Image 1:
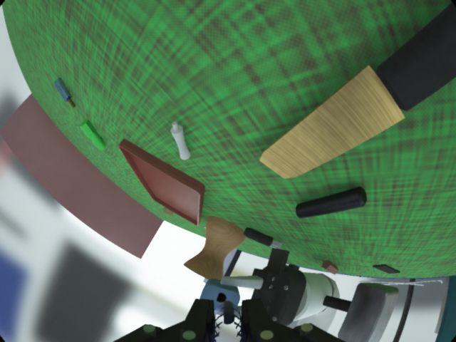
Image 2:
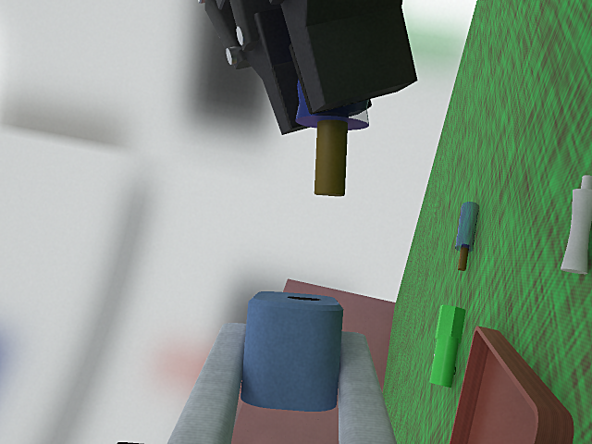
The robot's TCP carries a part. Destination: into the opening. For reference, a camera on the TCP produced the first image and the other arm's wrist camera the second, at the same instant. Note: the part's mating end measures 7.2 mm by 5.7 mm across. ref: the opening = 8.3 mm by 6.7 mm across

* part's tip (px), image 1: [227, 305]
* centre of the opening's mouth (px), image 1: [220, 297]
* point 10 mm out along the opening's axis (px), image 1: [220, 301]
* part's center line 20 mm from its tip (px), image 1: [227, 318]
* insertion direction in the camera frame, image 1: [-0.01, 0.40, 0.92]
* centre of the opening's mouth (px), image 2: [304, 298]
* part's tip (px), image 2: [329, 195]
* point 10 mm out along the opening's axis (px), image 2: [307, 256]
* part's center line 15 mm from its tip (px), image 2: [332, 131]
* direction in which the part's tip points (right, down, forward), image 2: [-0.04, 1.00, -0.04]
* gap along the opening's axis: 24.8 mm
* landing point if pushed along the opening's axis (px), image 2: [321, 301]
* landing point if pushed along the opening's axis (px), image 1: [227, 294]
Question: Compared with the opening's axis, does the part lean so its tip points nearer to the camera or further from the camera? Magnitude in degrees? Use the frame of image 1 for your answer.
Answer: nearer, 2°
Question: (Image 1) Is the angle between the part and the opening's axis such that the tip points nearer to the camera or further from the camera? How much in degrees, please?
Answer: nearer, 2°
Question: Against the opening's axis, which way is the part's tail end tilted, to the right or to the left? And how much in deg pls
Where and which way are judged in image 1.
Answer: 0°
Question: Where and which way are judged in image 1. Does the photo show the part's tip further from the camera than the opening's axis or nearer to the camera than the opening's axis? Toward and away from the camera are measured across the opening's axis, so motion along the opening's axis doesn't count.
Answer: nearer
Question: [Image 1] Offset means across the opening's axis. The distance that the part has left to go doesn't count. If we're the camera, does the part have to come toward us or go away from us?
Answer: away from us
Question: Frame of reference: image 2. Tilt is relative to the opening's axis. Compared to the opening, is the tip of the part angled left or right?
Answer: Right.
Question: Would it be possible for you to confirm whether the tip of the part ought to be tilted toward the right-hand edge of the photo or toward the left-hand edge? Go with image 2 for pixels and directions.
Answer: It ought to be tilted toward the left-hand edge.
